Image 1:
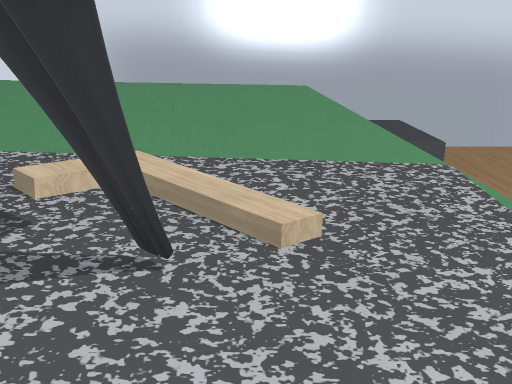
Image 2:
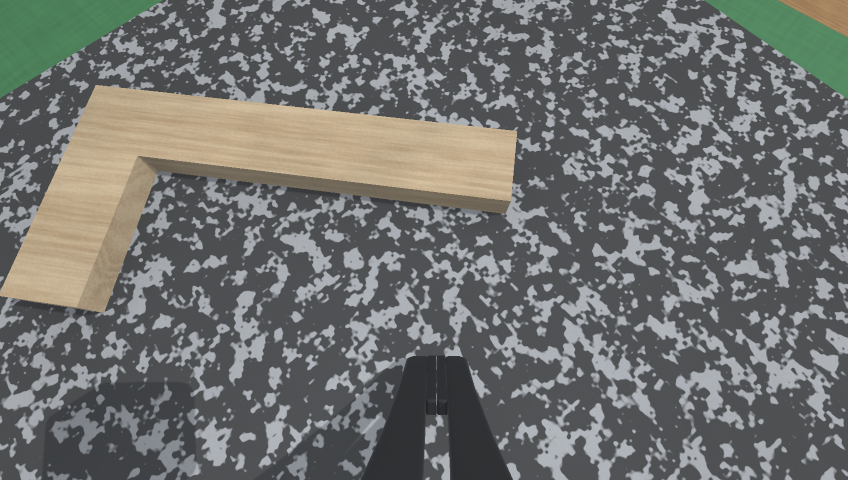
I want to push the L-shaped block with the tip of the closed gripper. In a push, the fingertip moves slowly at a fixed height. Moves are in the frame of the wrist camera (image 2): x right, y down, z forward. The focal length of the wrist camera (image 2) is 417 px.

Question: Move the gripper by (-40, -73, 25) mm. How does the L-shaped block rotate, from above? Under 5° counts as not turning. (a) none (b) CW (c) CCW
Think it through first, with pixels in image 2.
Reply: The push goes from (436, 361) to (323, 136).
In image 2, it goes mostly up.
The center of mass is at (243, 167).
The push's line passes right of the center of mass.
Pushing up, right of the center of mass, turns it counterclockwise.
Answer: c

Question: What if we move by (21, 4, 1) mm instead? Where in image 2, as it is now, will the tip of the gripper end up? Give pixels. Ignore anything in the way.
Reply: (507, 373)

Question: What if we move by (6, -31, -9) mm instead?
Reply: (459, 259)

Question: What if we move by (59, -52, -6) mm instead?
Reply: (647, 182)
